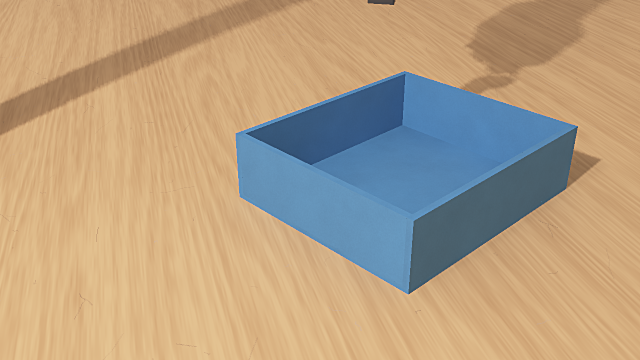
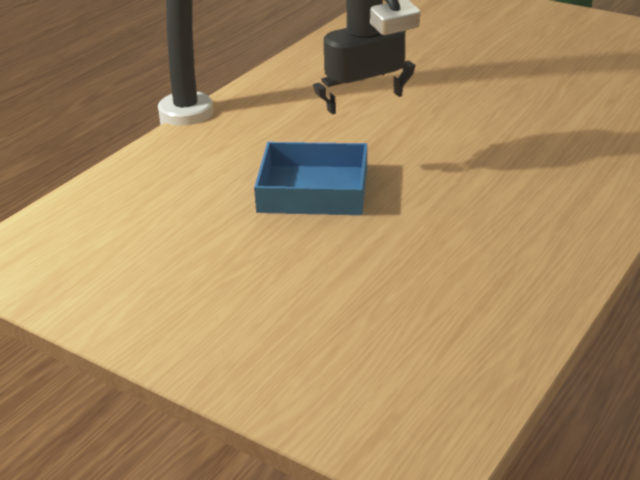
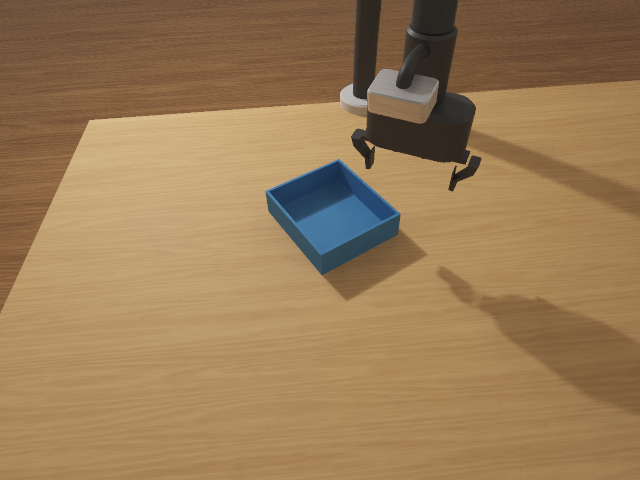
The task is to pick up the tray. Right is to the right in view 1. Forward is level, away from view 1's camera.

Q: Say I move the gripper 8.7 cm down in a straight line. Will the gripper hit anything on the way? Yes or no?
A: No
